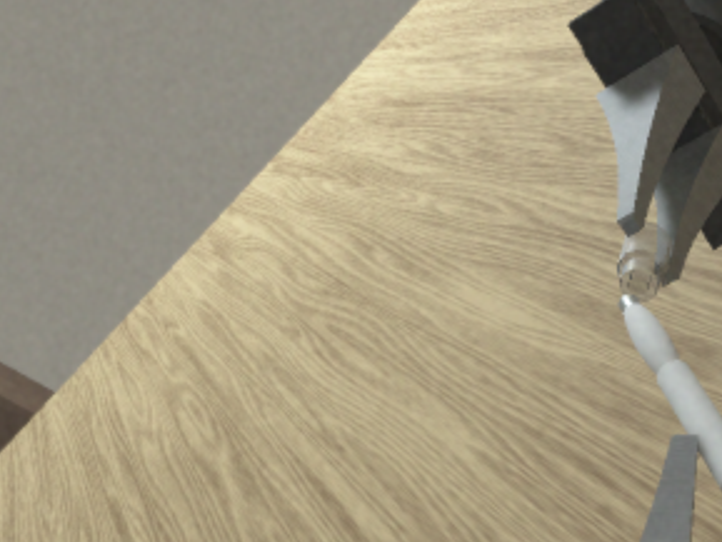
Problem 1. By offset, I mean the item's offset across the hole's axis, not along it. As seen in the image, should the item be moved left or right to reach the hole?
Right

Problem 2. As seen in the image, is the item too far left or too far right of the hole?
Too far left

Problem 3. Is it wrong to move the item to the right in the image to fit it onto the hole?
No

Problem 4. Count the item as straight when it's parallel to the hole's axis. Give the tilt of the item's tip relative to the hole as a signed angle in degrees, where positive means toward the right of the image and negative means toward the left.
-23°
